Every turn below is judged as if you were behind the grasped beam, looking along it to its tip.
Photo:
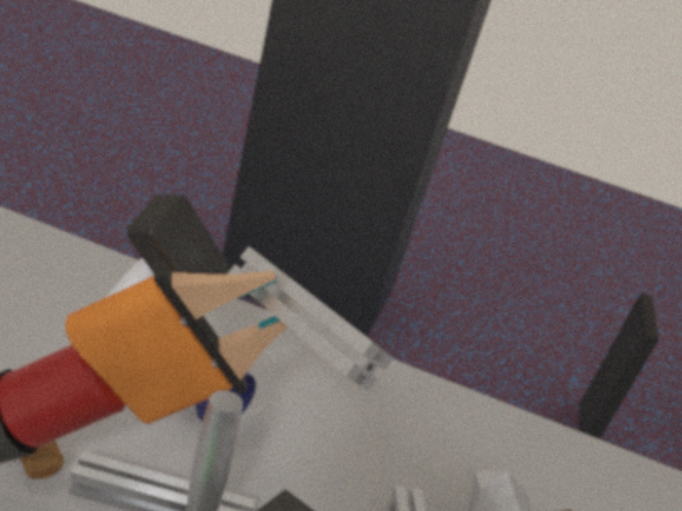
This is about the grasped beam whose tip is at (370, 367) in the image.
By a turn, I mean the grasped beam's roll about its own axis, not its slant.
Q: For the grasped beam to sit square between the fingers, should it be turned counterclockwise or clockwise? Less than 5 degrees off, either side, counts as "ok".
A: counterclockwise
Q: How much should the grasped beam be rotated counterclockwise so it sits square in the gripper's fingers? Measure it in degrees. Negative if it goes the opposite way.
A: +18
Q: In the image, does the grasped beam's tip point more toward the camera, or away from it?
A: toward
